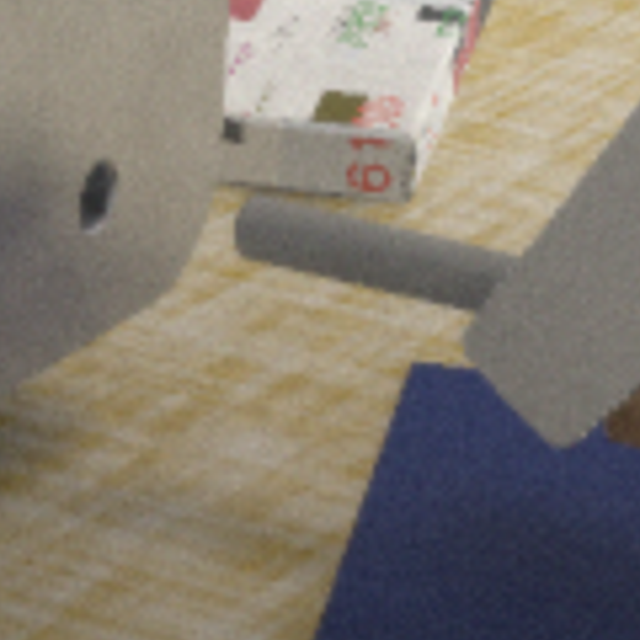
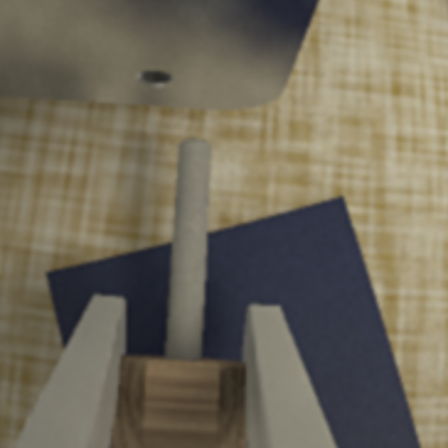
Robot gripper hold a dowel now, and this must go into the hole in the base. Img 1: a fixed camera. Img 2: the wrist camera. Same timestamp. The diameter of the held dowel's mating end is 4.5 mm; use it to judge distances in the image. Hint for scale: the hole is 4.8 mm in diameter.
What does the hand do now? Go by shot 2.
Move the dowel 6 mm to the left and 2 mm toward the viewer. Then guide it straight in.
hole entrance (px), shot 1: (98, 196)
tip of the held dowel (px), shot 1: (246, 225)
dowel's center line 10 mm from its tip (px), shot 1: (376, 256)
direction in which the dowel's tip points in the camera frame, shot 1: [-0.90, -0.21, 0.38]
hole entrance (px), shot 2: (155, 78)
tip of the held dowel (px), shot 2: (195, 143)
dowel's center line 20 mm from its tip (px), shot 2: (187, 288)
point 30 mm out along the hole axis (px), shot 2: (137, 297)
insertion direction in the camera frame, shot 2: [0.04, -0.94, 0.35]
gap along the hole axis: 8 mm
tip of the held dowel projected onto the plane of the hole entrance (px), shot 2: (199, 87)
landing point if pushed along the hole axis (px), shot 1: (140, 201)
